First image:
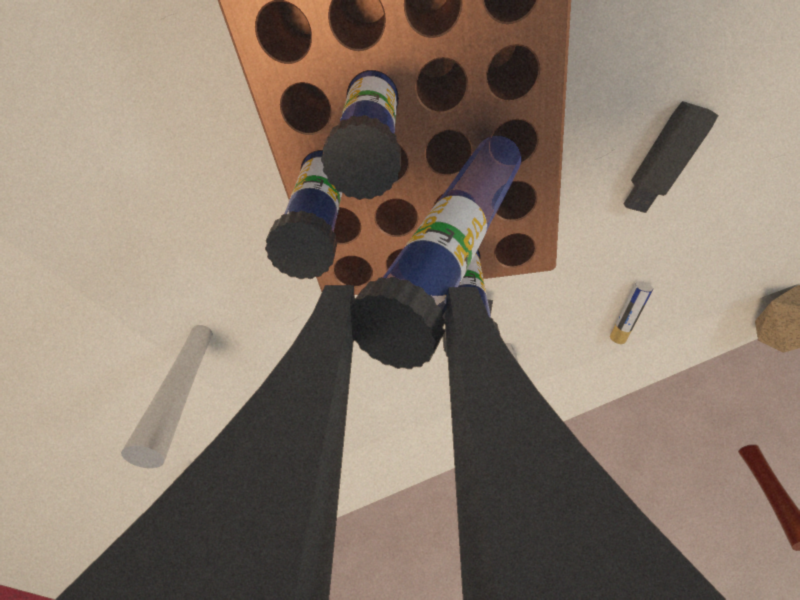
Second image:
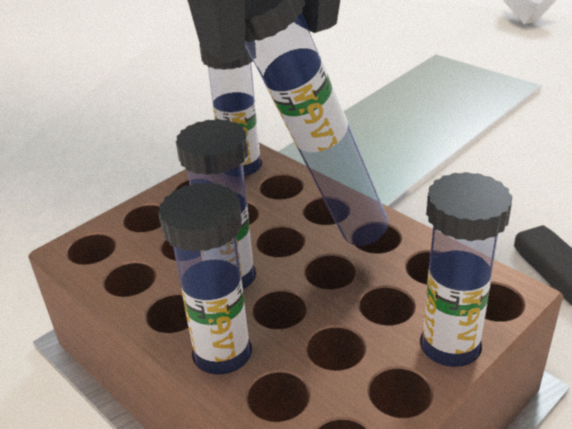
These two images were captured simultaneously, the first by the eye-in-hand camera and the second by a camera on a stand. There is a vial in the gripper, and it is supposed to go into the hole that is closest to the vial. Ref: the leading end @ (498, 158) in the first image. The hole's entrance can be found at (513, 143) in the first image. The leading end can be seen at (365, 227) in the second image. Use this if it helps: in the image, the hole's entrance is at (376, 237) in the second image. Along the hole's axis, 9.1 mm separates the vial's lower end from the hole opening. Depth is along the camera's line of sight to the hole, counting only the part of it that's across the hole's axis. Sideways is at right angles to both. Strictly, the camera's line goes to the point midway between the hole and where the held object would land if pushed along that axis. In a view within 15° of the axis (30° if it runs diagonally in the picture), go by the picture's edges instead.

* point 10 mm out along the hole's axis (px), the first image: (518, 154)
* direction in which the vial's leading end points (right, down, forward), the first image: [0.38, -0.60, 0.70]
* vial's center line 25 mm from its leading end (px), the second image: (344, 182)
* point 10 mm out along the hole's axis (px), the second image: (376, 215)
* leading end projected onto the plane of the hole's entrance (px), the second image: (364, 247)
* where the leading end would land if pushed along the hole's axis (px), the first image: (494, 148)

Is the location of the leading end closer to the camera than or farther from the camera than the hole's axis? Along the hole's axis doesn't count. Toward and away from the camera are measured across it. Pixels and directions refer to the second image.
closer

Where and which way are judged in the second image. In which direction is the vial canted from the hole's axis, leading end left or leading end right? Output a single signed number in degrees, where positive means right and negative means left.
16

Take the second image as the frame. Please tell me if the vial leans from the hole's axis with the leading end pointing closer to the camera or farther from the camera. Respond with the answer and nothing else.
farther

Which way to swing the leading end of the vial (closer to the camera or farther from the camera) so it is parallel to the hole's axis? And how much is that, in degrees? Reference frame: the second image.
15 degrees closer

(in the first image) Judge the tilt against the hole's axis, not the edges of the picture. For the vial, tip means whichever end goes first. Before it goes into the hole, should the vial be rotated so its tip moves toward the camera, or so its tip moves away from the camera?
It should be rotated so its tip moves toward the camera.

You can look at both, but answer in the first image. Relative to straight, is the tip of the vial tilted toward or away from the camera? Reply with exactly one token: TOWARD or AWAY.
AWAY
